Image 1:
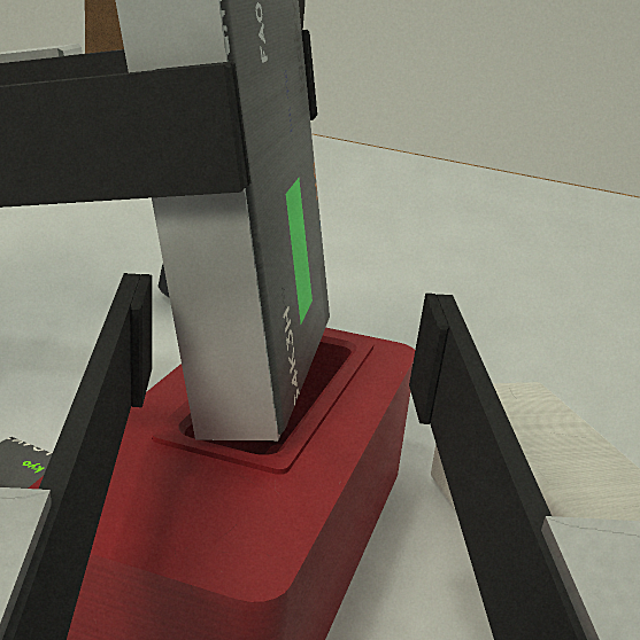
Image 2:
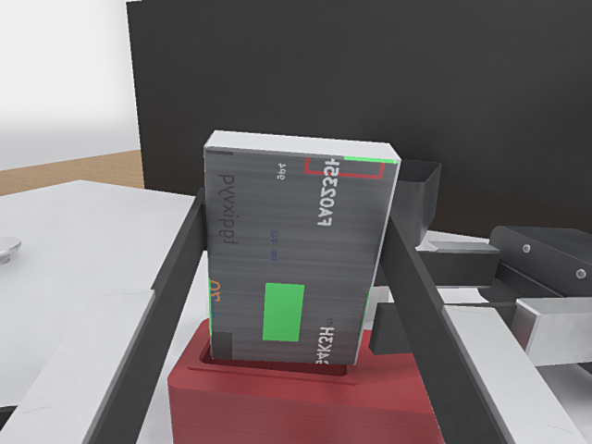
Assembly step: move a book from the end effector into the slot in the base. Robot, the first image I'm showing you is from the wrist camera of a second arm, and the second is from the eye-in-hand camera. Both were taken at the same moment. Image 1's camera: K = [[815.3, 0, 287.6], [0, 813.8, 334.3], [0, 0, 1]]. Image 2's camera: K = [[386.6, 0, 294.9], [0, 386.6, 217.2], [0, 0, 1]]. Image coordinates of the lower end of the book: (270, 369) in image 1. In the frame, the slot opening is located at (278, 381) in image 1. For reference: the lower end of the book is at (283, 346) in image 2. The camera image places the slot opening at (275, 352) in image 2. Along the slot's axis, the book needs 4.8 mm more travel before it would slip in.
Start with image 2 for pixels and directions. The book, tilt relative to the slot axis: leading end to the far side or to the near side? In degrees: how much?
11° to the far side
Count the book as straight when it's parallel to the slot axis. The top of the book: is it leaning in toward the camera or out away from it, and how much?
In toward the camera, 11 degrees
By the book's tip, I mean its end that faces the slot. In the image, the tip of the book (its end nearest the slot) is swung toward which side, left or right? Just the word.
left
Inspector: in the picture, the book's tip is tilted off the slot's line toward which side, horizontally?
Left
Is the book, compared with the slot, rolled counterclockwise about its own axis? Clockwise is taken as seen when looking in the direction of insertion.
Yes
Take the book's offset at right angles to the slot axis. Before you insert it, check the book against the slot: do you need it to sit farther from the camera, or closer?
Farther
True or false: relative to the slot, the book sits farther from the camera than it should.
False
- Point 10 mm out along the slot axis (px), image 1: (281, 345)
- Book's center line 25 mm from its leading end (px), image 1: (257, 272)
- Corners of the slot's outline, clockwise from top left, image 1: (178, 430), (283, 329), (355, 344), (271, 454)
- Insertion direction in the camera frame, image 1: [-0.08, 0.92, 0.38]
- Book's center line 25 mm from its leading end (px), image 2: (287, 305)
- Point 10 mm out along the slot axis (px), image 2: (276, 334)
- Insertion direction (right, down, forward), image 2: [-0.02, 0.95, 0.30]
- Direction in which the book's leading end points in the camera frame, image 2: [-0.08, 0.88, 0.47]
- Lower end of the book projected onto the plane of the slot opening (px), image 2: (283, 354)
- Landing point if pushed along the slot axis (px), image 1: (269, 387)
